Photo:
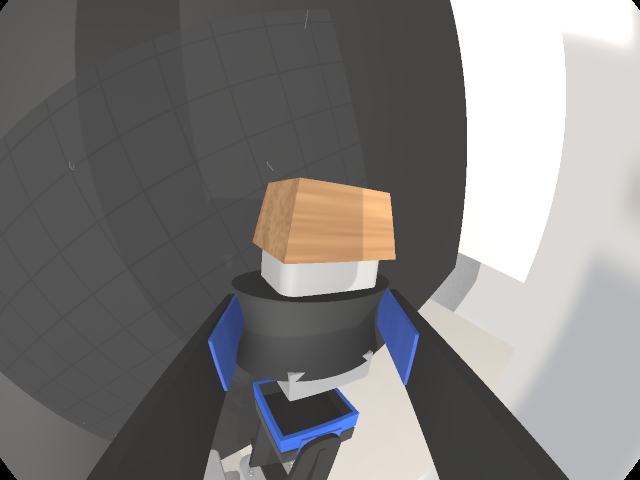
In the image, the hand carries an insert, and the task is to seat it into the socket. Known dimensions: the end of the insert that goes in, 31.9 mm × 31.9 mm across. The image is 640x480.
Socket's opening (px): (303, 399)
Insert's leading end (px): (309, 366)
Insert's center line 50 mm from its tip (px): (322, 240)
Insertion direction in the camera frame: [-0.08, 0.98, 0.17]
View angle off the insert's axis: 53 deg
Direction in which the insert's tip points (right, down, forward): [-0.09, 0.99, 0.11]
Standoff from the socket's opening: 2.35 cm
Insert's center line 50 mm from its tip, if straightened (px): (320, 241)
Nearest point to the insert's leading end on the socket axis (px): (305, 362)
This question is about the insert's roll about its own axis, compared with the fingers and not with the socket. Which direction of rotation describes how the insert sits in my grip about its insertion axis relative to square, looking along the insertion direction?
Counterclockwise
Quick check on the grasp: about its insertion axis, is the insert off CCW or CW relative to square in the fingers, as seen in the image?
CCW
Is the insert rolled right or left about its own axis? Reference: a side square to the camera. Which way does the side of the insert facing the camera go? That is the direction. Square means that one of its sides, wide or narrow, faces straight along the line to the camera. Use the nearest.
Right
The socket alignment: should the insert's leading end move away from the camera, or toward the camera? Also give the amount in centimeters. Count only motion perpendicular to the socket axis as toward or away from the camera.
Away, 0.25 cm
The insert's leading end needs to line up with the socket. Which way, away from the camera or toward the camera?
Away
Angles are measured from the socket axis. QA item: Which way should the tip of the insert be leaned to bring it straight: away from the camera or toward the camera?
The tip should be leaned 4° away from the camera.
